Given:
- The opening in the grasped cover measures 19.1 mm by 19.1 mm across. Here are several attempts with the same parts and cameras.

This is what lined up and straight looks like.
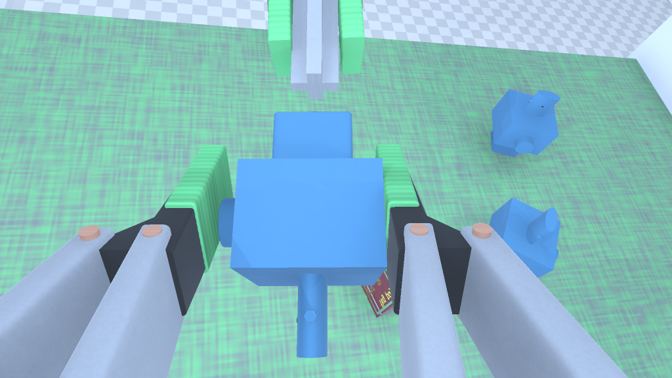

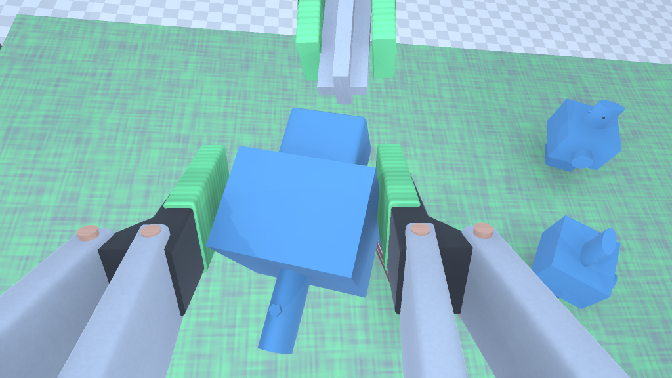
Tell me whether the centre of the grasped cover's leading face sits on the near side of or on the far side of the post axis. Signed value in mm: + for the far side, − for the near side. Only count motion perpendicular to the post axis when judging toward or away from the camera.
+5.9
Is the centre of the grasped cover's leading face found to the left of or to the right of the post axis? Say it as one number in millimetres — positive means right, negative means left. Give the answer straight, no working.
-2.2
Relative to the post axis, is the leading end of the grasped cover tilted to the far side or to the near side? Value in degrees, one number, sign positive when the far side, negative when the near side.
-1.5
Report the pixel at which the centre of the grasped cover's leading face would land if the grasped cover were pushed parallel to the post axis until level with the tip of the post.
(336, 99)

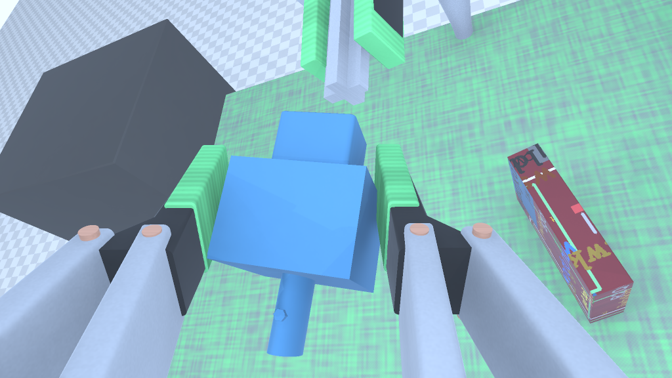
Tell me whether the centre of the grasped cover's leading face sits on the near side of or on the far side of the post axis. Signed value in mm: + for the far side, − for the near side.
-7.2
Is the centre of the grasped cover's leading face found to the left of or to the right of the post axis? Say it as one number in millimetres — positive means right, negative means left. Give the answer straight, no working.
-6.5
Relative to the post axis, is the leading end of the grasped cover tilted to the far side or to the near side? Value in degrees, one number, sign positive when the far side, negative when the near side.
-2.0
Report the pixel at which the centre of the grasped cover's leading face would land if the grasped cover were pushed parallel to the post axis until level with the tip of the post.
(329, 83)
